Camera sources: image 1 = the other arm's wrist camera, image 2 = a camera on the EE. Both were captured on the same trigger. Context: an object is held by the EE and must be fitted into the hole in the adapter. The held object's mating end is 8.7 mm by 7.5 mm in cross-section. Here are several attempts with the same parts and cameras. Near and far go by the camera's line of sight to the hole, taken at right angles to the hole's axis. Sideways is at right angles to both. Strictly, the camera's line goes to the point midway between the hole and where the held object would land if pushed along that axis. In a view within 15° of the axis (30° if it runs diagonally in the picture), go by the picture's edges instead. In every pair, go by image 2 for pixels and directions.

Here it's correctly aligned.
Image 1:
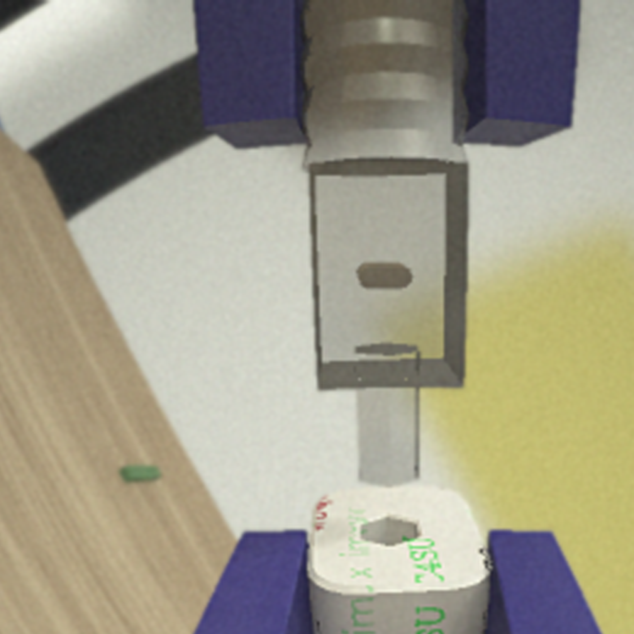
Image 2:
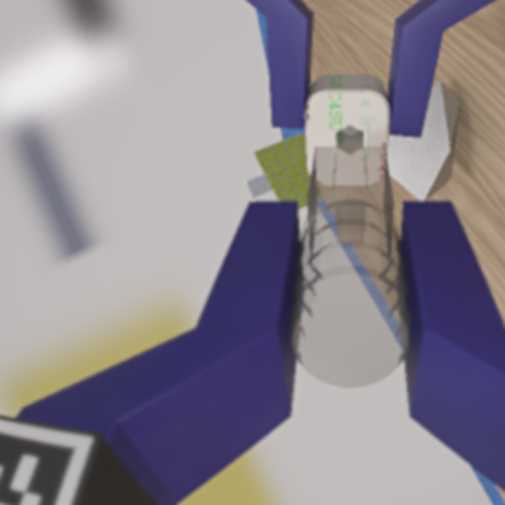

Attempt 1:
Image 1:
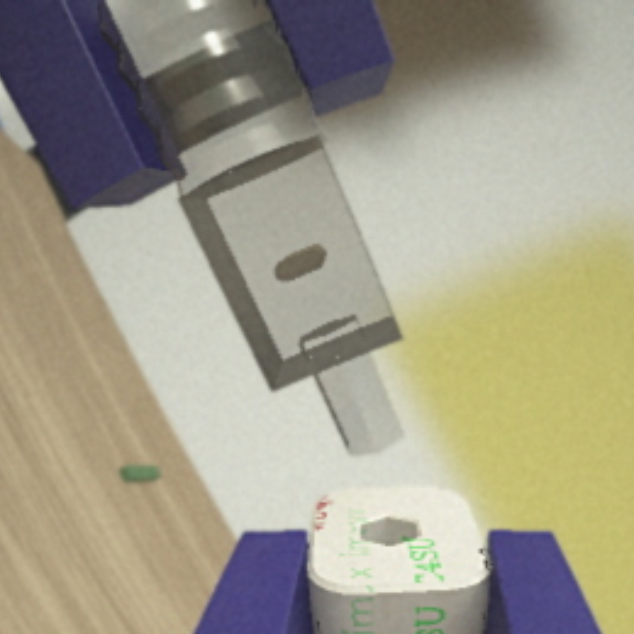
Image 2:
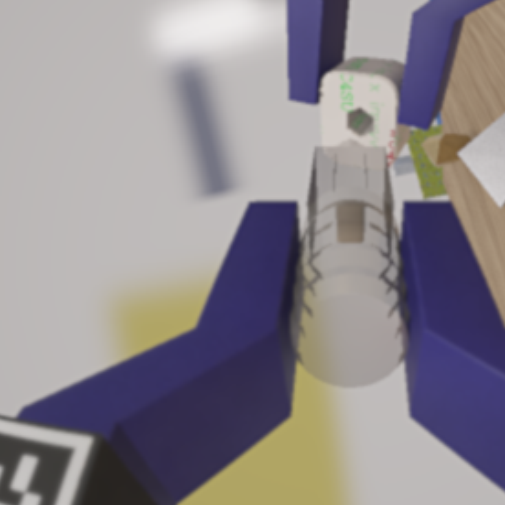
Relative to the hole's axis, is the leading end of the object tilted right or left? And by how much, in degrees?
15° left
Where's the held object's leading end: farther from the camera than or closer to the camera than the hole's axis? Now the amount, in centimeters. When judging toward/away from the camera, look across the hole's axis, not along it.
0.2 cm farther
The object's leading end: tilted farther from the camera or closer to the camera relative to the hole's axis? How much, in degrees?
14° farther
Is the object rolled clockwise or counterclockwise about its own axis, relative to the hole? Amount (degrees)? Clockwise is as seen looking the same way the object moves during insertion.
0°
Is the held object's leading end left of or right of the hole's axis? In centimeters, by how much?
0.3 cm right
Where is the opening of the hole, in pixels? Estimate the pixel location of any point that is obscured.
[360, 122]
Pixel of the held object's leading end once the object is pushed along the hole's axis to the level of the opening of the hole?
[364, 135]
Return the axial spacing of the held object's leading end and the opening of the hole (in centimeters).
1.1

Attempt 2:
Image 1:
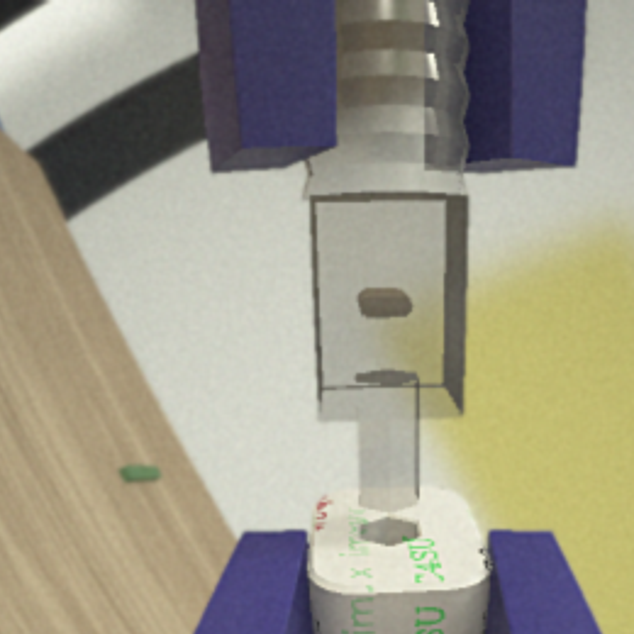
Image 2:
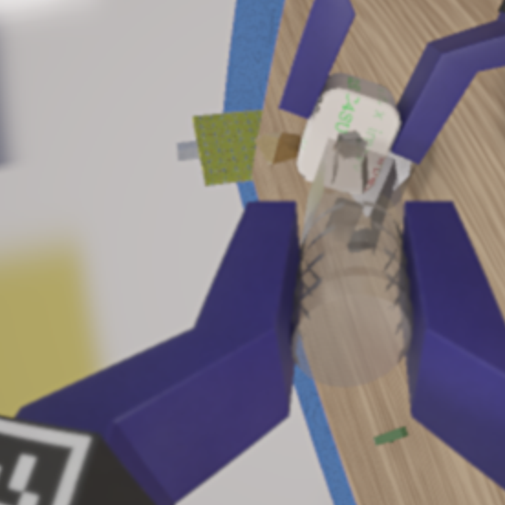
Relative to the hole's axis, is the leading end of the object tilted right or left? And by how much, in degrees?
0°
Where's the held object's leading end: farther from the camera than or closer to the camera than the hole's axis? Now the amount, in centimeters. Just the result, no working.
0.0 cm
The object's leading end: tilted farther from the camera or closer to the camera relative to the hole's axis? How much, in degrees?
0°
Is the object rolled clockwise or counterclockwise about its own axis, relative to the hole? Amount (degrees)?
0°
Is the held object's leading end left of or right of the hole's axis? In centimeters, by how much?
0.0 cm
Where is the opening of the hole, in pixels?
[350, 145]
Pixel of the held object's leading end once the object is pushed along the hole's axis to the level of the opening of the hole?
[350, 145]
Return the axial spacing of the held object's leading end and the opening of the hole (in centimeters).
0.4

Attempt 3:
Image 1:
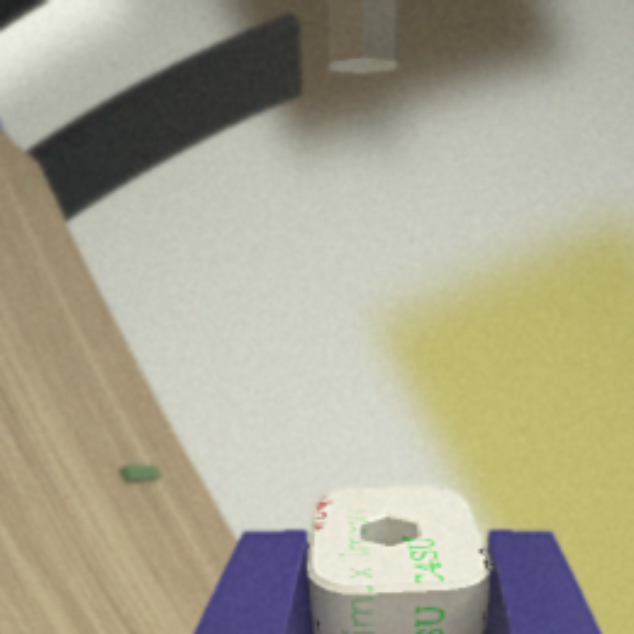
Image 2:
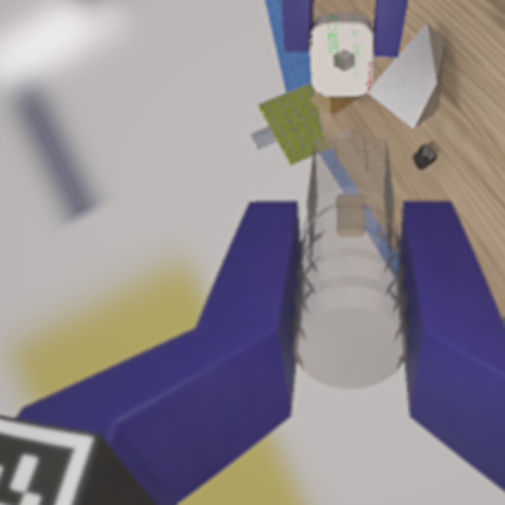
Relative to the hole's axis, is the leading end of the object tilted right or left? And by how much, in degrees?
0°
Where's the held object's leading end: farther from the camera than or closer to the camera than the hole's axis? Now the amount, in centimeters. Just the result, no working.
0.1 cm farther
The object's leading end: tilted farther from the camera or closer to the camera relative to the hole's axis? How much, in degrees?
1° farther
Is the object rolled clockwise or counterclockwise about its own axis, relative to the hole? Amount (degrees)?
1° clockwise
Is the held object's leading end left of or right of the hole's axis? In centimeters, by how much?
0.2 cm right
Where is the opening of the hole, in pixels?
[344, 60]
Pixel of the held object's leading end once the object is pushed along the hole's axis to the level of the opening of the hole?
[350, 62]
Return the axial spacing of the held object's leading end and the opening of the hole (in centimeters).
5.9

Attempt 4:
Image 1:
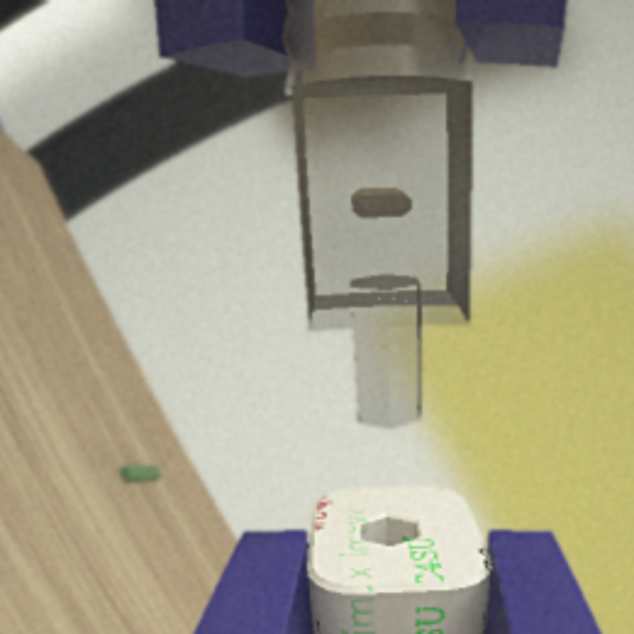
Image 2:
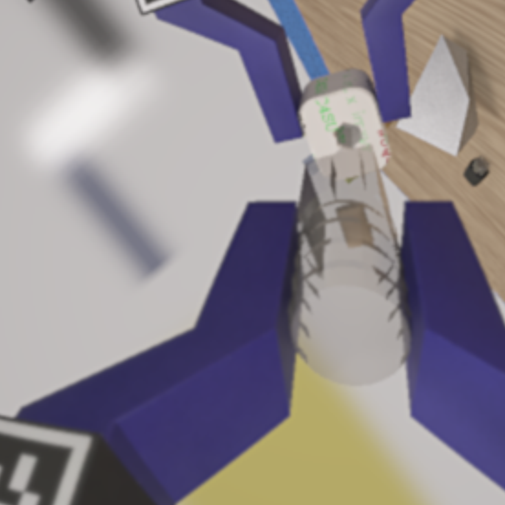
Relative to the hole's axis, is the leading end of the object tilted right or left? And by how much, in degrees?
0°
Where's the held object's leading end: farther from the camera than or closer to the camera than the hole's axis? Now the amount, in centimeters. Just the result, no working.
0.2 cm closer
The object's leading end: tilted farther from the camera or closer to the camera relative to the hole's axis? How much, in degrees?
8° farther
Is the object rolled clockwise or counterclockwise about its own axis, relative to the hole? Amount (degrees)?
0°
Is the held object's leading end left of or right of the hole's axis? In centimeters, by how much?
0.1 cm left
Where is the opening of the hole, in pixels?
[348, 136]
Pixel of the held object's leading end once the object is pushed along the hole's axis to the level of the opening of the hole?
[346, 131]
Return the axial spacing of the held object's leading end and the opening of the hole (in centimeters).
1.6
